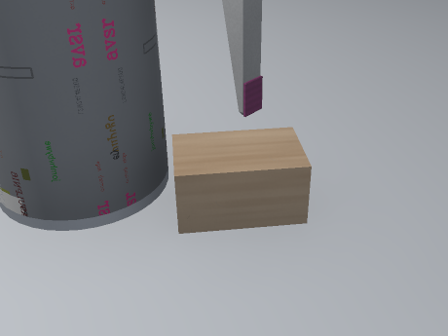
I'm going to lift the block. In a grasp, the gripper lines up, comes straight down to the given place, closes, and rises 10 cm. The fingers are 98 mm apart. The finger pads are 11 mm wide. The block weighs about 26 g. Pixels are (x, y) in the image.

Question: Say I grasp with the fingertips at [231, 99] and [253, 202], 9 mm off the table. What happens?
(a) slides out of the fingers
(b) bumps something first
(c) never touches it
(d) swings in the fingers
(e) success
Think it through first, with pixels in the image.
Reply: Way in: a finger hits the block at [267, 165].
Answer: b
